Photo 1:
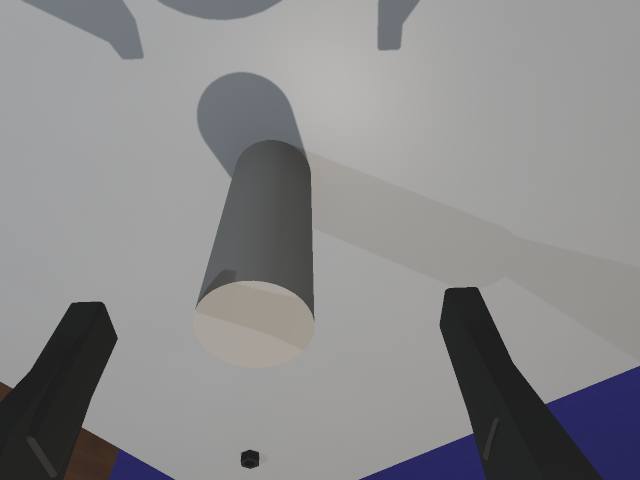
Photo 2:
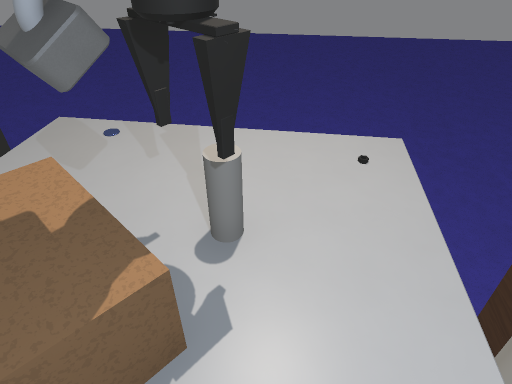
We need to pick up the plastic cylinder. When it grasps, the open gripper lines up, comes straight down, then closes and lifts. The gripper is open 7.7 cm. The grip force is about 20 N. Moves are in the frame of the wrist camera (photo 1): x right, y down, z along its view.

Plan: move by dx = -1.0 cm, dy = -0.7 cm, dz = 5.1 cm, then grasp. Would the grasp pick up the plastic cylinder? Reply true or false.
true

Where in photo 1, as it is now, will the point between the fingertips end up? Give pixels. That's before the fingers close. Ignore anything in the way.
(260, 270)

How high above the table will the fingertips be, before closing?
7.3 cm

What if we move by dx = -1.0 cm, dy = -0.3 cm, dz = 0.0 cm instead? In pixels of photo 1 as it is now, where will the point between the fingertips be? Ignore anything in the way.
(235, 301)

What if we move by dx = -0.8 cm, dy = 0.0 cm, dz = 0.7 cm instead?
(248, 309)

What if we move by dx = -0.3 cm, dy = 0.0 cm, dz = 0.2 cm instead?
(263, 312)

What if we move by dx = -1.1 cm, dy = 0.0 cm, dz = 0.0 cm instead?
(228, 314)
